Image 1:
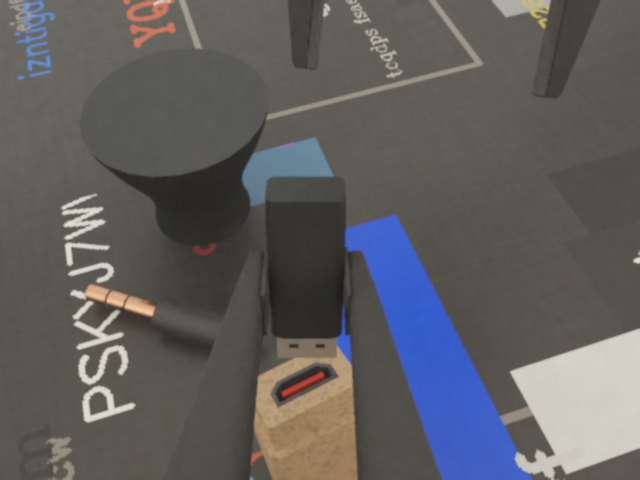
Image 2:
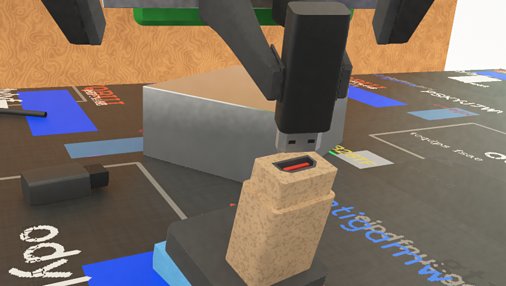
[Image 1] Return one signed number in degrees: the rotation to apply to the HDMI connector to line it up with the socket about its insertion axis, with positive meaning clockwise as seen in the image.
-26

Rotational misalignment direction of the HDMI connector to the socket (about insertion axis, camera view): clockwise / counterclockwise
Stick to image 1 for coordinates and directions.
clockwise

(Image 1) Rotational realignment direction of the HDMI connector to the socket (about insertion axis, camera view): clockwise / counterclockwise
counterclockwise

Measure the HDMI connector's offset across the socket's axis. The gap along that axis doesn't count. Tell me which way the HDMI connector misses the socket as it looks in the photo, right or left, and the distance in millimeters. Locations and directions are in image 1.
Right, 3.0 millimeters

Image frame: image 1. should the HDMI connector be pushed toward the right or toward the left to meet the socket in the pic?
toward the left

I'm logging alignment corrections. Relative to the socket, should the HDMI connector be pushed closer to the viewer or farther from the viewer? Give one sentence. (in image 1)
It should be pushed closer to the viewer.

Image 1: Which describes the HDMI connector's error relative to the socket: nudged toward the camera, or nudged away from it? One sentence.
It's nudged away from the camera.

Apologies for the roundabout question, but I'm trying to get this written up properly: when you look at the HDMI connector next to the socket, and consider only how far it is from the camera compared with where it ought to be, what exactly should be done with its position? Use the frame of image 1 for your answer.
Move it closer to the camera

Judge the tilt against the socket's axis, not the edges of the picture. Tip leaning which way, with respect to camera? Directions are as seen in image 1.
Toward the camera.

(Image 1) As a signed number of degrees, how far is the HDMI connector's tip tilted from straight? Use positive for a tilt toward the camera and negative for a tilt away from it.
+3°

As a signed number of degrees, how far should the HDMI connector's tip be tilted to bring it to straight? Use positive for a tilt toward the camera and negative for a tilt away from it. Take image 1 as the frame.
-3°

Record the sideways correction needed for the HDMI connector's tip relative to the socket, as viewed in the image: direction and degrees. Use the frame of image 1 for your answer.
Right, 10°

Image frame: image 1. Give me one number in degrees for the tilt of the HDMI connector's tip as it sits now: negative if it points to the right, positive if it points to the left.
+10°
